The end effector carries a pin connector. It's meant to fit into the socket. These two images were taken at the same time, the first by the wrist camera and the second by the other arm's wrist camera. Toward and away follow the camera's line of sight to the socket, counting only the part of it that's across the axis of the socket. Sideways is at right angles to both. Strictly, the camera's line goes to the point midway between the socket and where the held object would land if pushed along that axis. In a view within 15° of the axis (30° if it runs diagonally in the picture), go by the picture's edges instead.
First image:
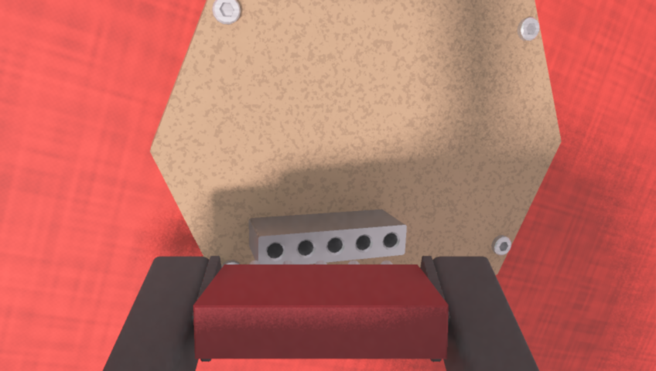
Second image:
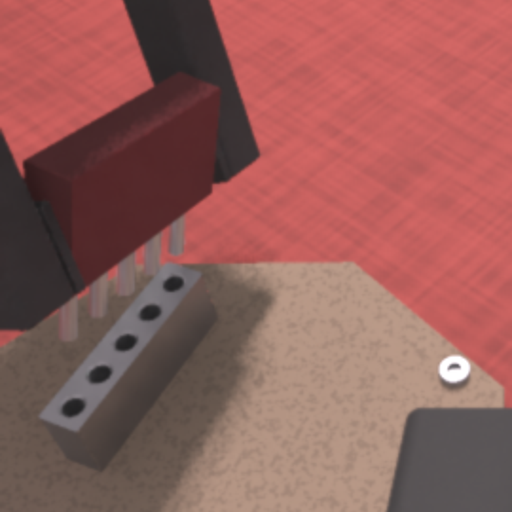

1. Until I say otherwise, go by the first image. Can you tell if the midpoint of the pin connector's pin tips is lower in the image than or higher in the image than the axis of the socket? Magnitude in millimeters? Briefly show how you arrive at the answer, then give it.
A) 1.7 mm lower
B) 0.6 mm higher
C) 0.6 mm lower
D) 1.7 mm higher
Leading end at (320, 266), socket at (335, 246)
Gap along the axis ≈ 7.6 mm
Pushed straight in, it lands at (312, 254)
Its miss has a component of 6.1 px down in the image
Scale that way ≈ 3.59 px/mm
Offset = 6.1 / 3.59 = 1.7 mm
Answer: A
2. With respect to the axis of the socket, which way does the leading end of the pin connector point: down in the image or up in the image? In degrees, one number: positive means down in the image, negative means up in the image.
+9
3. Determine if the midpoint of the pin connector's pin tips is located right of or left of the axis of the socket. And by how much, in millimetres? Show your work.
Leading end at (320, 266), socket at (335, 246)
Gap along the axis ≈ 7.6 mm
Pushed straight in, it lands at (312, 254)
Its miss has a component of 23.7 px left
Scale that way ≈ 3.69 px/mm
Offset = 23.7 / 3.69 = 6.4 mm
Answer: left, 6.4 mm
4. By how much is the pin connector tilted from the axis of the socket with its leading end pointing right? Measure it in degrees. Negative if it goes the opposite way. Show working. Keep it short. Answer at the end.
Leading end at (320, 266)
30 mm back along its center line: (320, 312)
If it were straight, that would be at (369, 331)
The difference has a component of 46.3 px left
At about 5.23 px/mm, that's 46.3 / 5.23 = 8.9 mm
Its back end leans asin(8.9 / 30) = 17° that way, so its leading end points right
Answer: +17
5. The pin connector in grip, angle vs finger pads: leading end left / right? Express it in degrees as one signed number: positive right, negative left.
0
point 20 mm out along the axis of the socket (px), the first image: (365, 278)
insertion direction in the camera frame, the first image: [-0.30, -0.23, 0.93]
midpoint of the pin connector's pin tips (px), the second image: (125, 290)
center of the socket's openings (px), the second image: (124, 341)
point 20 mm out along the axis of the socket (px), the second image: (92, 276)
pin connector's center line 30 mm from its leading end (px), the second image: (129, 162)
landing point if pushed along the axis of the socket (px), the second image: (136, 314)
